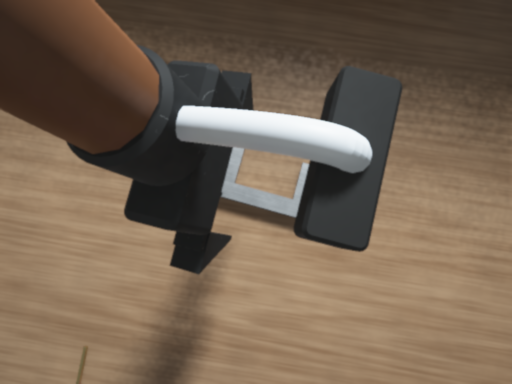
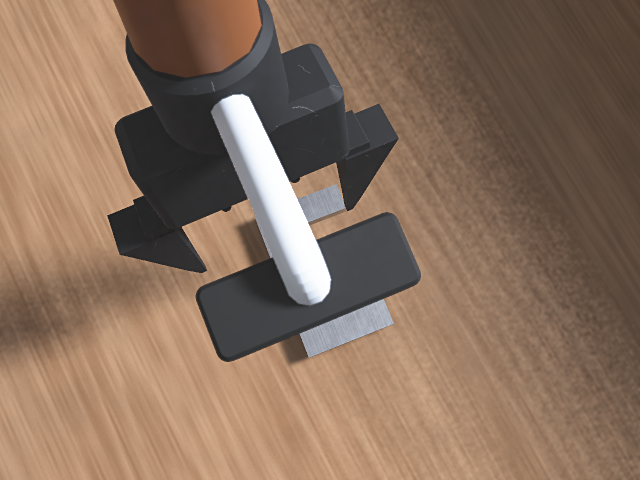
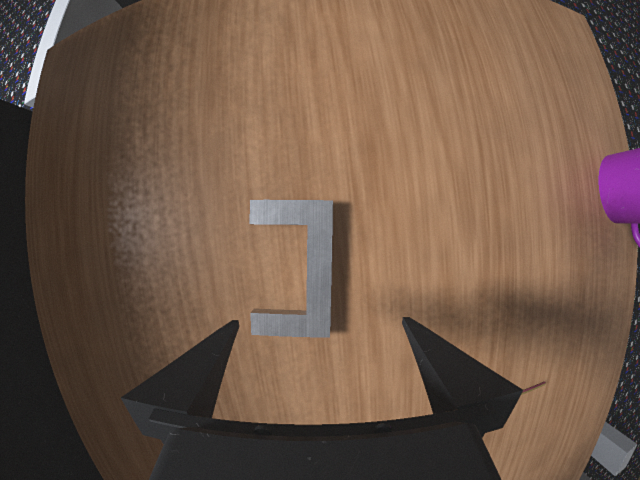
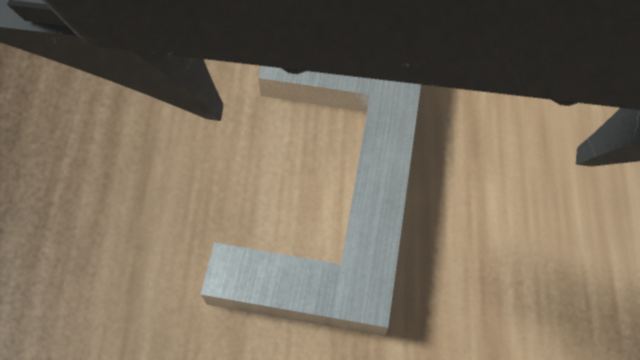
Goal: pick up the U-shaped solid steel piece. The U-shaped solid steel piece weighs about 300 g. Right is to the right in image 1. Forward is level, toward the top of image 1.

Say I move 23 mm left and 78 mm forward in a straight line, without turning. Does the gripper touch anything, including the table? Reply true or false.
false
